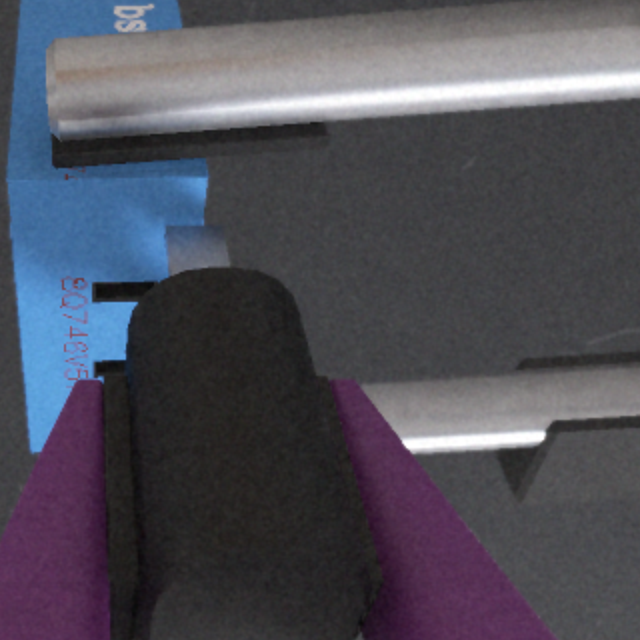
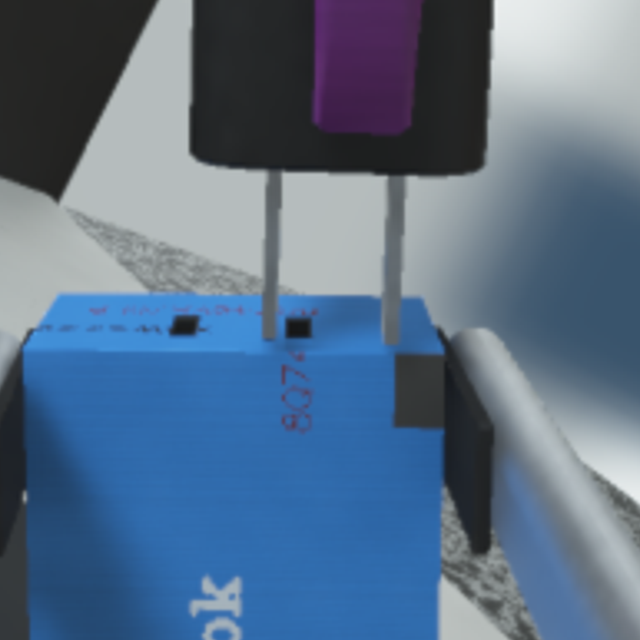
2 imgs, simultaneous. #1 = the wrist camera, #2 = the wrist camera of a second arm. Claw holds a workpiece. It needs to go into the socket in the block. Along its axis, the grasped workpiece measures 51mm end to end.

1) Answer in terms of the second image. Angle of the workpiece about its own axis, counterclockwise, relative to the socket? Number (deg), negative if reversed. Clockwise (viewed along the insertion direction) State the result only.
-1
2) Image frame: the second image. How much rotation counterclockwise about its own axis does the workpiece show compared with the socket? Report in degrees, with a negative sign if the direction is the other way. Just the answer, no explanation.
-1
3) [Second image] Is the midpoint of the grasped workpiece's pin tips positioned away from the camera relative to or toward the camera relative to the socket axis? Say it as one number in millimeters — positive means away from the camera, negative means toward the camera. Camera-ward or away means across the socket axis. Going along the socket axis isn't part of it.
-7
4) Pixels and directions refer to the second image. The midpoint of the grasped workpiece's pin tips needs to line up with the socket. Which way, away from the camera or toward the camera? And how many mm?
Away, 7 mm
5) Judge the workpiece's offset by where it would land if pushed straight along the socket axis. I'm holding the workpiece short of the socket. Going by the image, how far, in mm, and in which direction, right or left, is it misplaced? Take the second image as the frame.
10 mm, right
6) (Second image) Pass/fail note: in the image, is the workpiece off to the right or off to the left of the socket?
Off to the right
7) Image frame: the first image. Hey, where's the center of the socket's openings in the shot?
(123, 332)
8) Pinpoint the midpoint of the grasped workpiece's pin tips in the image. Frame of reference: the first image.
(187, 276)
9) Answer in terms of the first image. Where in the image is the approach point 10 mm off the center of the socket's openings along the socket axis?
(127, 388)
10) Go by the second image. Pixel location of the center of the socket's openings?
(241, 326)
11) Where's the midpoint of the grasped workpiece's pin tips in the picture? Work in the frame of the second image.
(329, 335)
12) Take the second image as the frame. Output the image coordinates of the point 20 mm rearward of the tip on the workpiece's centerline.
(336, 149)
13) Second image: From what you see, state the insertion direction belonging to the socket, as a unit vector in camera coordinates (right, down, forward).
[0.00, 0.99, 0.14]
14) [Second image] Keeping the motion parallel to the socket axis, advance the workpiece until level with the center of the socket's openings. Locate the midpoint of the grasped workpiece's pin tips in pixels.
(329, 347)
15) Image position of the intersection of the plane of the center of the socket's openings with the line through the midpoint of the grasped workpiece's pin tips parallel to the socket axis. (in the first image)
(186, 269)
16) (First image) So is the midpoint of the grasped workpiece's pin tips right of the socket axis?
Yes
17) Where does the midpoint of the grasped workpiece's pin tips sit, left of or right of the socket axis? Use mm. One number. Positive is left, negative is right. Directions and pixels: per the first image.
-8
